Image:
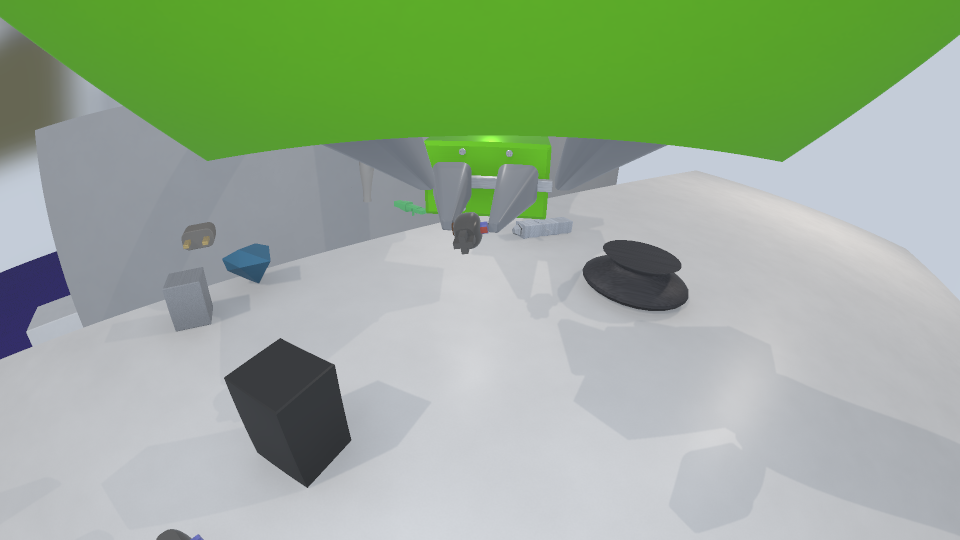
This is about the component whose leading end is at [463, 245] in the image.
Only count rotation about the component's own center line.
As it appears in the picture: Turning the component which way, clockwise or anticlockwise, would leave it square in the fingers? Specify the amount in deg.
10 degrees clockwise
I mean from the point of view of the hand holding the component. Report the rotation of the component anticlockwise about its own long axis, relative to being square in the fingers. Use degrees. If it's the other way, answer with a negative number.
-10
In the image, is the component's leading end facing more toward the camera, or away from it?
Toward
